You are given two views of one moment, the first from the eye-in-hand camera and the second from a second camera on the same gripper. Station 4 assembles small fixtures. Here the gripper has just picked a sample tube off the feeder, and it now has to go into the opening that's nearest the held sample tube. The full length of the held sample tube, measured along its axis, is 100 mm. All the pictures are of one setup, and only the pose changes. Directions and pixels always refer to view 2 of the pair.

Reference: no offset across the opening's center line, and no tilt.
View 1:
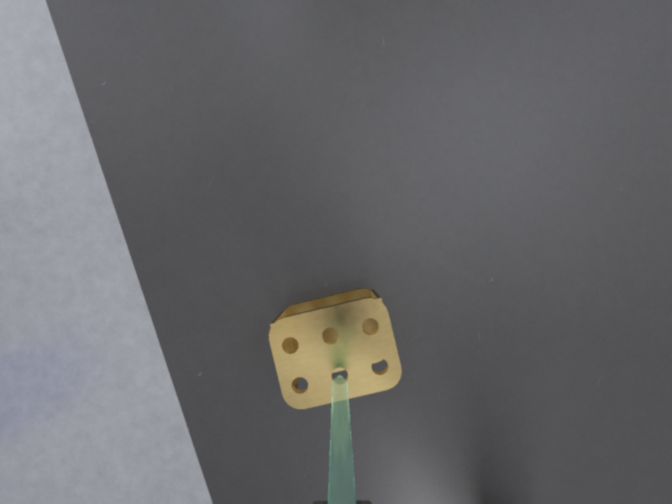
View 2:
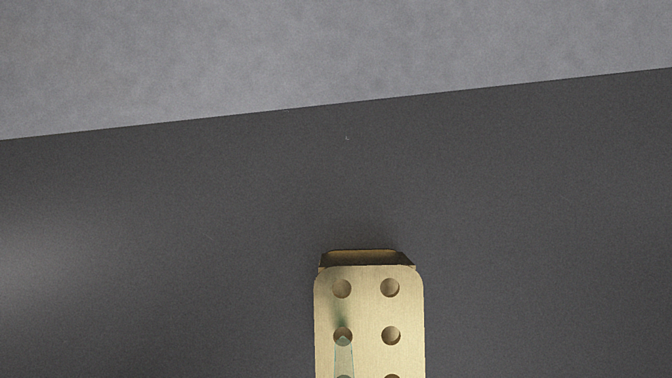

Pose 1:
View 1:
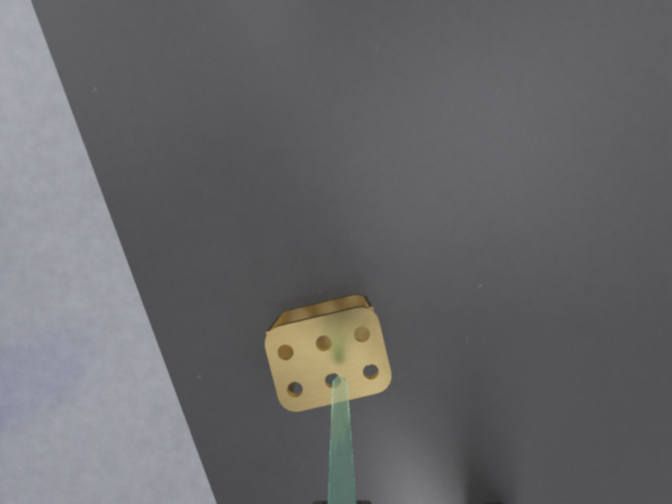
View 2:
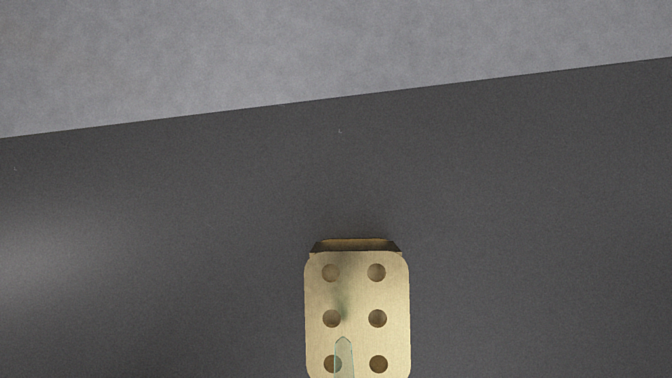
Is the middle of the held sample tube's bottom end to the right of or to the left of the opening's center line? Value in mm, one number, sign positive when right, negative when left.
9

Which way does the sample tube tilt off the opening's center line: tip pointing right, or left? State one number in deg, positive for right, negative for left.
-2

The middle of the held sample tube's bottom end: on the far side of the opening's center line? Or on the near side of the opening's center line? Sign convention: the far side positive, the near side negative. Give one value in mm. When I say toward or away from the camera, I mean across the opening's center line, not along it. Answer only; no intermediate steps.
7
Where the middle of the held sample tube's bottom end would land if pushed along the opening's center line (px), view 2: (343, 329)

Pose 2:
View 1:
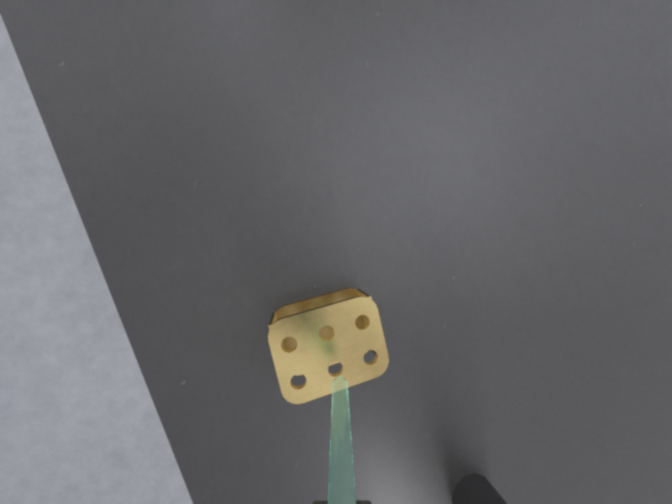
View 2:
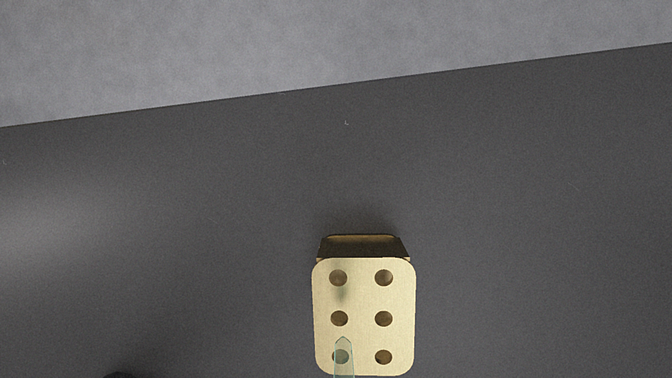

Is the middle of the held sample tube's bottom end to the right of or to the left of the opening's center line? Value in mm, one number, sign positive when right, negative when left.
3

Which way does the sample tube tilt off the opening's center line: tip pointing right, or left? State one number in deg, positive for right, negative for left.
-2

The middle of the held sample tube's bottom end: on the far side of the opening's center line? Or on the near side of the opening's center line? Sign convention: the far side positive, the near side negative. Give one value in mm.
1
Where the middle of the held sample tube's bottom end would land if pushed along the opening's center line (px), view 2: (343, 319)
